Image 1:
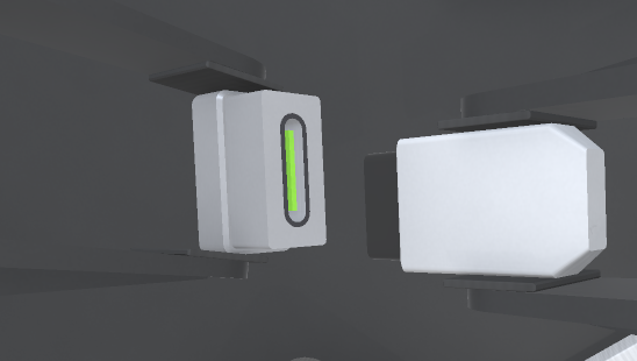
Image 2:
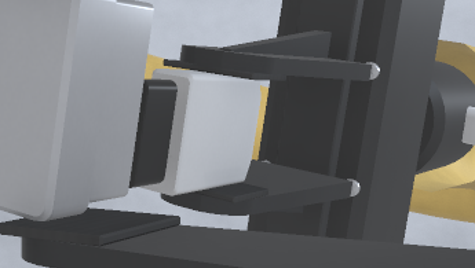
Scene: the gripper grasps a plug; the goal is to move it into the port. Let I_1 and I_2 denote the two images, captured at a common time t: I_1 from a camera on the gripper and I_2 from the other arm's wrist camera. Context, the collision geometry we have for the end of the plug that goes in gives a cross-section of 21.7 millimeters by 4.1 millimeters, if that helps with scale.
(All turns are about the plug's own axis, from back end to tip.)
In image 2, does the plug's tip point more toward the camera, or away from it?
toward
